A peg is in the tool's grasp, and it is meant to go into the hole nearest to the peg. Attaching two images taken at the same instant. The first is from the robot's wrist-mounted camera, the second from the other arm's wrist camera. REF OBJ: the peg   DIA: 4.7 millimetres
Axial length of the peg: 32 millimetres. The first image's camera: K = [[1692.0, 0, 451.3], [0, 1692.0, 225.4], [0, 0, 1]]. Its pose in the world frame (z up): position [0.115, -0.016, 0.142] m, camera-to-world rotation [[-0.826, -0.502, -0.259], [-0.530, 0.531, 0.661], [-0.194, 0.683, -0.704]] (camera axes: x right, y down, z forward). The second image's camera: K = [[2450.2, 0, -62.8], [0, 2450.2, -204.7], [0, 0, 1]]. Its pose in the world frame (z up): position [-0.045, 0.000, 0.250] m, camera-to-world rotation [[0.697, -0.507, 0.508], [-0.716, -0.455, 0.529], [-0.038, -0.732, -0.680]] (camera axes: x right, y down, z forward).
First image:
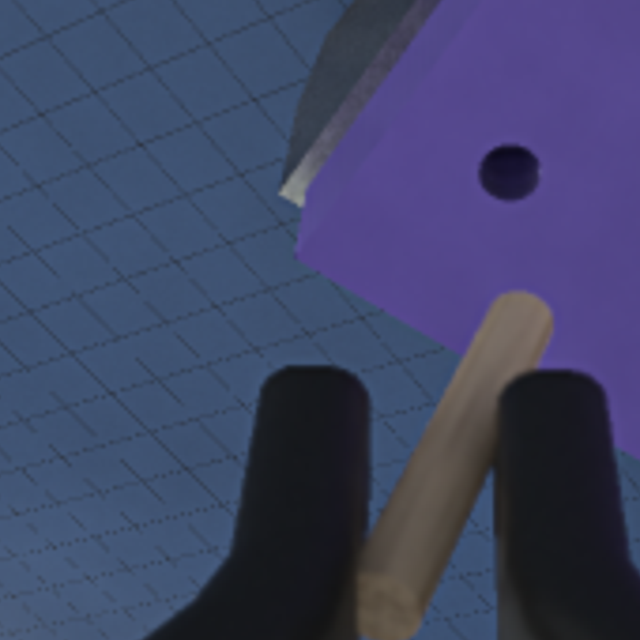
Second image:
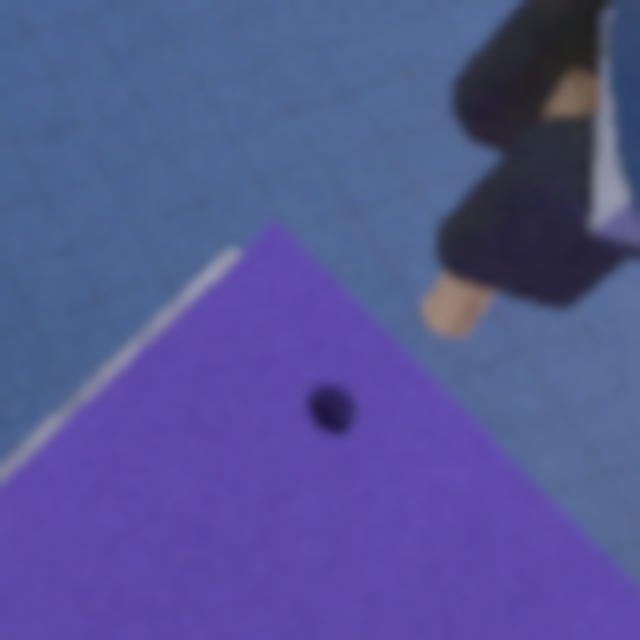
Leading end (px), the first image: [521, 321]
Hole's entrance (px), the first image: [509, 173]
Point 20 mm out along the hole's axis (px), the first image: [518, 290]
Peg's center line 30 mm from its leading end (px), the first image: [388, 589]
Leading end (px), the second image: [447, 316]
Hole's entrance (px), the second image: [332, 408]
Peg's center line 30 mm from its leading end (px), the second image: [587, 100]
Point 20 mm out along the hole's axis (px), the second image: [406, 338]
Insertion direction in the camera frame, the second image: [-0.21, 0.53, 0.82]
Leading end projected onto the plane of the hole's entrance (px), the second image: [345, 412]
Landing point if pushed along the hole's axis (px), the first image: [509, 158]

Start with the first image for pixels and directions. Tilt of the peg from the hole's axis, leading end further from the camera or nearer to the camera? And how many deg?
Further, 1 degree

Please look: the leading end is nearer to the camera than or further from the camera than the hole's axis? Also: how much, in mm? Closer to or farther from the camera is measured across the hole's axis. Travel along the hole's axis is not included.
Nearer, 1 mm

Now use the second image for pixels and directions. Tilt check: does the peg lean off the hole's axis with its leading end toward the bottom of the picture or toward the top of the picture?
Down

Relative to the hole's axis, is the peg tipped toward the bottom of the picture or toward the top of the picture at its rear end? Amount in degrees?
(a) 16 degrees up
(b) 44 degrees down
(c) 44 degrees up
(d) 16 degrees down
a
